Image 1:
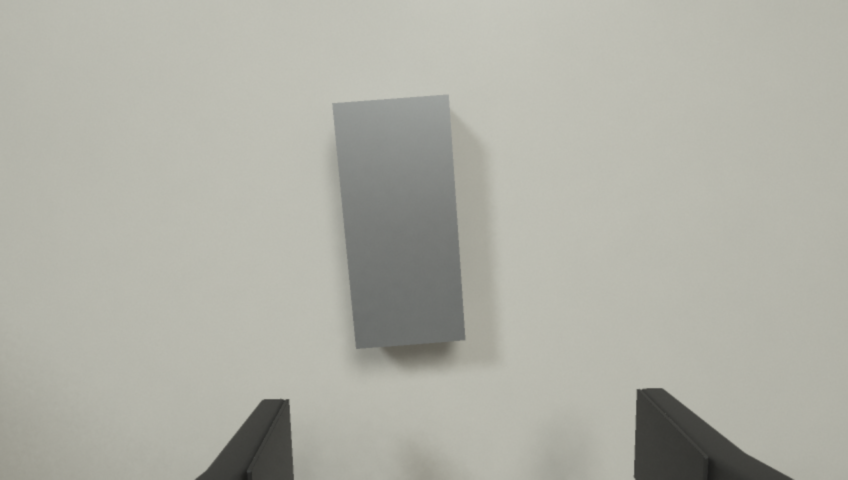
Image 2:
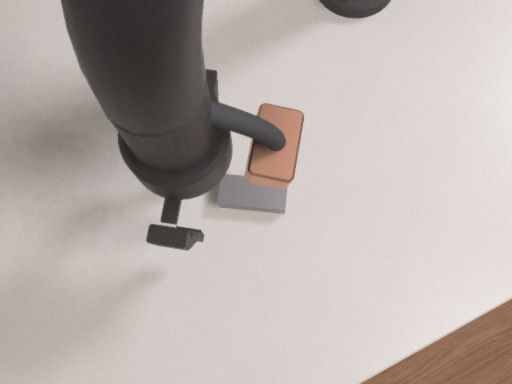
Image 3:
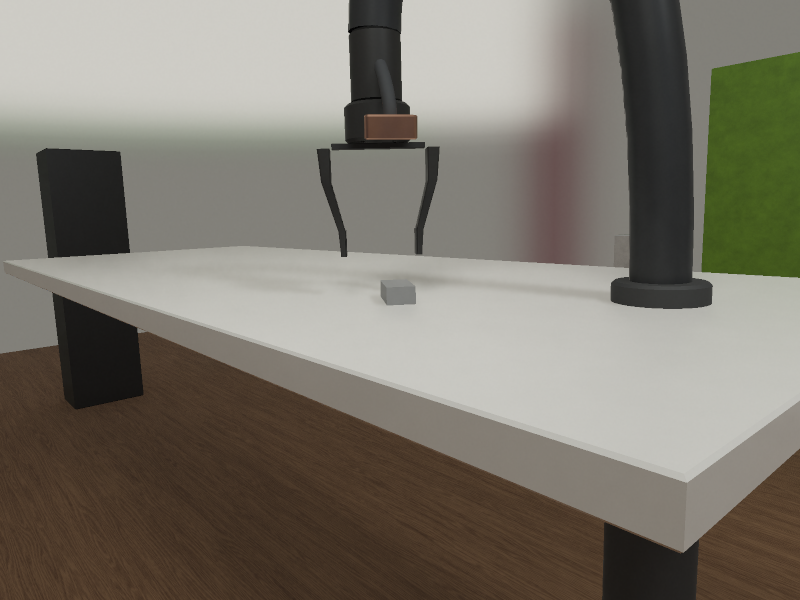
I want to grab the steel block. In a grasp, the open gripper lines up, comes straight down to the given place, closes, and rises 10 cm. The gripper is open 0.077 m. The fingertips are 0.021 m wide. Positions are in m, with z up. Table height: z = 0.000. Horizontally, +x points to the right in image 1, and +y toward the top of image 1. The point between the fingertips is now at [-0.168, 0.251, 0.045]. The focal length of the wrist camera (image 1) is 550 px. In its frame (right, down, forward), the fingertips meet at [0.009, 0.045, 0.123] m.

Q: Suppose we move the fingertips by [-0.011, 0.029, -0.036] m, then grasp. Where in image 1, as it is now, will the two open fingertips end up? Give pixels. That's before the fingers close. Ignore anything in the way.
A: [275, 281] and [549, 274]

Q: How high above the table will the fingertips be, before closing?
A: 0.009 m

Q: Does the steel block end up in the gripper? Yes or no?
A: Yes

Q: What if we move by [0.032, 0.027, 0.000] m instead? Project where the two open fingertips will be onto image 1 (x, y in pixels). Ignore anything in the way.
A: [437, 324] and [787, 315]
